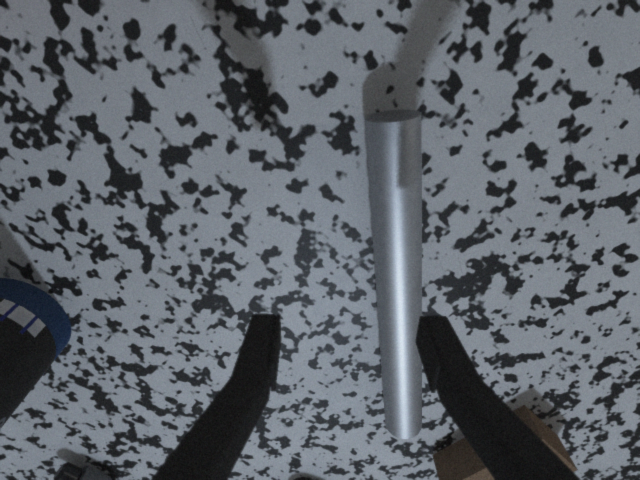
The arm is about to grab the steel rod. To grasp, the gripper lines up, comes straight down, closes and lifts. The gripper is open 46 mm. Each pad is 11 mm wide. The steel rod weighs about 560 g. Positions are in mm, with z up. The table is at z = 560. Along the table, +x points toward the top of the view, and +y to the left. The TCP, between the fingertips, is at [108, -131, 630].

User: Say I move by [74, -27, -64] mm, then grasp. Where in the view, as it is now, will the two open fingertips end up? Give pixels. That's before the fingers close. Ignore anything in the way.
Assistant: [356, 70] and [473, 72]

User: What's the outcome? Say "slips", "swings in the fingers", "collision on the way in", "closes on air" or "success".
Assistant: closes on air

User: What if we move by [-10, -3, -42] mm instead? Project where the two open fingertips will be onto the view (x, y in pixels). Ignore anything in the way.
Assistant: [297, 281] and [401, 283]
